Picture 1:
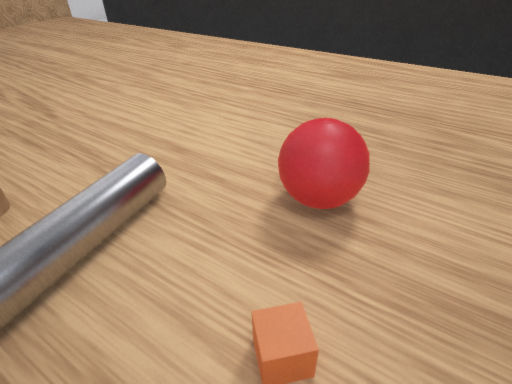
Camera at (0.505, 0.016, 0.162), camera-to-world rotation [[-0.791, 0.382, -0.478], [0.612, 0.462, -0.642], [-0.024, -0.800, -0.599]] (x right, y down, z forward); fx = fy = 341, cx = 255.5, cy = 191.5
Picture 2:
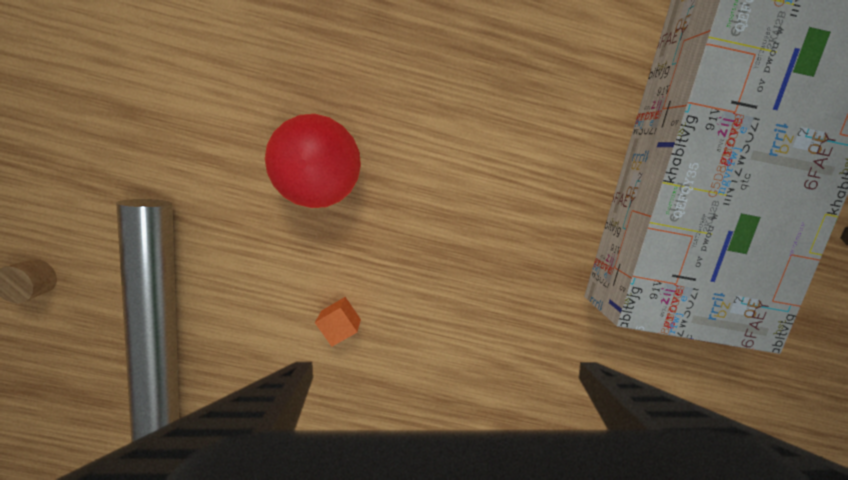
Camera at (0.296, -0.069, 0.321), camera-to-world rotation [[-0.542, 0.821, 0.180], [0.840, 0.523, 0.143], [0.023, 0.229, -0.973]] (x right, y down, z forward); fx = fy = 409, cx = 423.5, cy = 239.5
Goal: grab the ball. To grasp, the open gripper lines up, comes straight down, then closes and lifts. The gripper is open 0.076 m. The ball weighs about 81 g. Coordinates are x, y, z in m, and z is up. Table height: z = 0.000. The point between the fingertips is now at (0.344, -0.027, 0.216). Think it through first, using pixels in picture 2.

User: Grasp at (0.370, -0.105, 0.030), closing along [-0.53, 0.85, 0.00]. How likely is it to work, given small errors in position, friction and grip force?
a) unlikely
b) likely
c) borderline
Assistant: Open fingertips: (262, 204) and (369, 205)
Their height above the table: 0.030 m
Way in: clear.
The fingers overlap it by 0.017 m from their tips.
They meet a corner or a slope.
That's too steep for friction to hold.
Answer: a
